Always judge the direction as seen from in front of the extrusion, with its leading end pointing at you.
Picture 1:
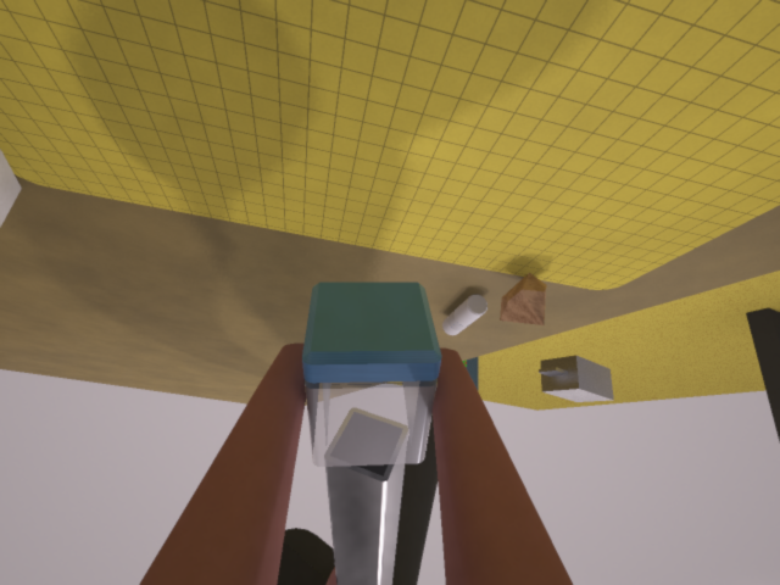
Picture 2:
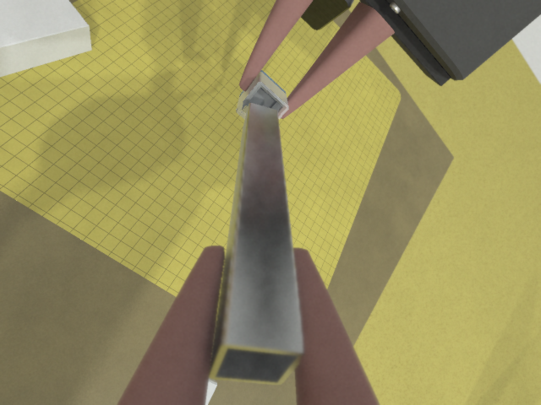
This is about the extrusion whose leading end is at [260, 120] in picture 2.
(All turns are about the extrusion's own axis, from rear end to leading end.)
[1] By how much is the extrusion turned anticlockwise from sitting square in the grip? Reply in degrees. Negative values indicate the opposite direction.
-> 13
